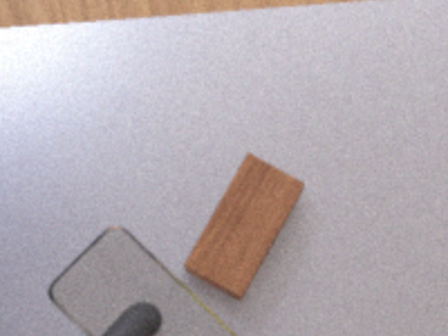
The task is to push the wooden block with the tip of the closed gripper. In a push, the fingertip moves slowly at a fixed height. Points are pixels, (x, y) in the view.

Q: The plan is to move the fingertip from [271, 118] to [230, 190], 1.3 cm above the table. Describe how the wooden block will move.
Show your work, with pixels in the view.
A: In the view, it goes mostly down.
The center of mass is at [244, 227].
The push's line passes left of the center of mass.
Pushing down, left of the center of mass, turns it counterclockwise.
Answer: It slides, and turns counterclockwise by about 20° (seen from above).
